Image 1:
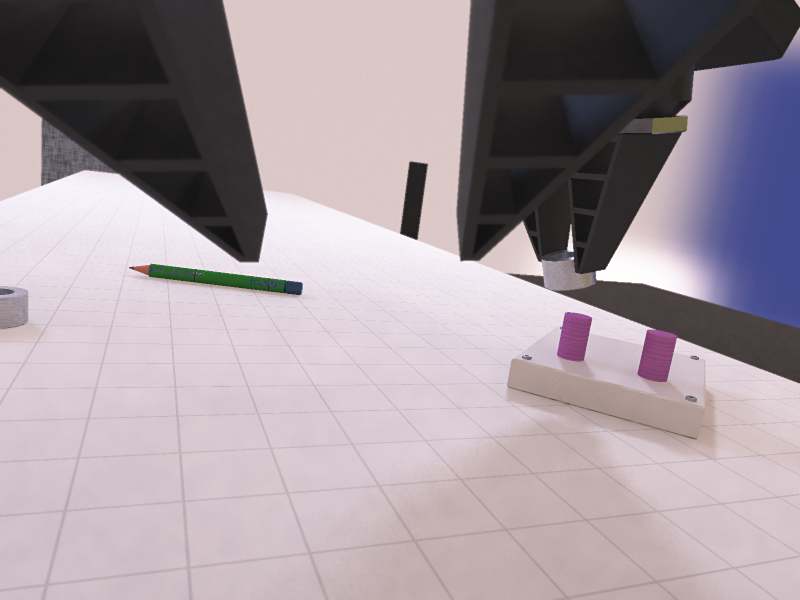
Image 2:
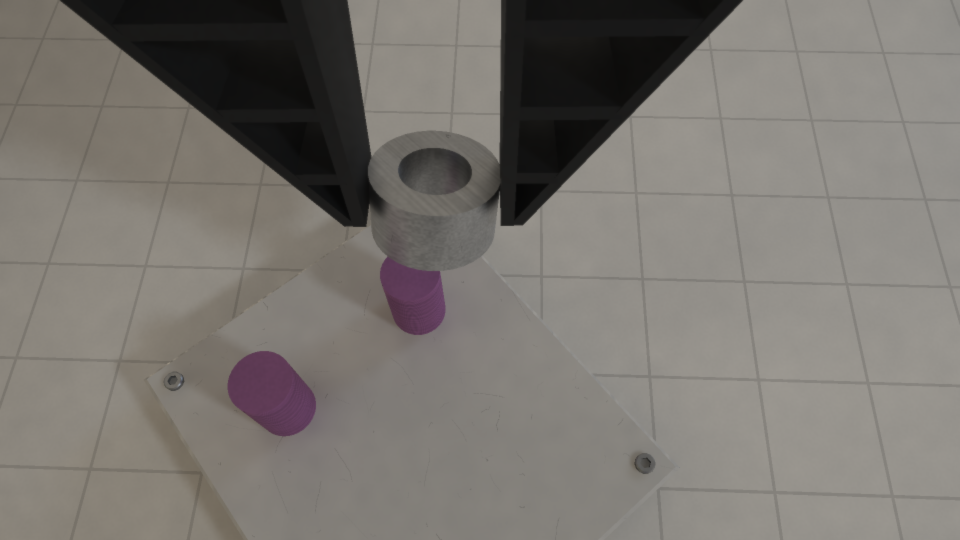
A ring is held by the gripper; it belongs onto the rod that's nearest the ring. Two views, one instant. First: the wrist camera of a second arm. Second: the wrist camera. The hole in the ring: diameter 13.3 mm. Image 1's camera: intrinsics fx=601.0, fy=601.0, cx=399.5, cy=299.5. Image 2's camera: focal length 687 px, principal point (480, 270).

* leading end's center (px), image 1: (570, 283)
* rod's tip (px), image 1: (578, 315)
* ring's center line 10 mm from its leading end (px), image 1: (568, 263)
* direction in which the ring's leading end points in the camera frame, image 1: [0.18, 0.95, 0.24]
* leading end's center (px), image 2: (433, 226)
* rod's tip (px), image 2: (409, 272)
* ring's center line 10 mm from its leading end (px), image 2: (434, 187)
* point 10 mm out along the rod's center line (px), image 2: (404, 251)
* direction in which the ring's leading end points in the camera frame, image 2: [-0.07, 0.68, 0.73]
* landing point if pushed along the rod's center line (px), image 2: (438, 259)
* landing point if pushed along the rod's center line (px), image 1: (565, 312)
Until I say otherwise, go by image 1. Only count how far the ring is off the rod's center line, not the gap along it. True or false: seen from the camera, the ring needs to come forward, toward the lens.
True
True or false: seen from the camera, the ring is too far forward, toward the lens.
False
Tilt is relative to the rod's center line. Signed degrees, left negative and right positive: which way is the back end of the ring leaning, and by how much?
-16°
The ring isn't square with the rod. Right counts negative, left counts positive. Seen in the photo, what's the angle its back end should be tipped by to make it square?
-16°
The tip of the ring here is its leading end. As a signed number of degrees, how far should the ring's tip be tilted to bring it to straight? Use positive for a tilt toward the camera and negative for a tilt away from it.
+8°
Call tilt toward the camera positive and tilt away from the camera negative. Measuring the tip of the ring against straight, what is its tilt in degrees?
-8°
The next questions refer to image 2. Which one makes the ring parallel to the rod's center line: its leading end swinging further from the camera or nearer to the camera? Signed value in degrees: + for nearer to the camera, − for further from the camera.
-16
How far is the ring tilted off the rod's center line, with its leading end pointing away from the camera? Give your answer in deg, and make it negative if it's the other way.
-16
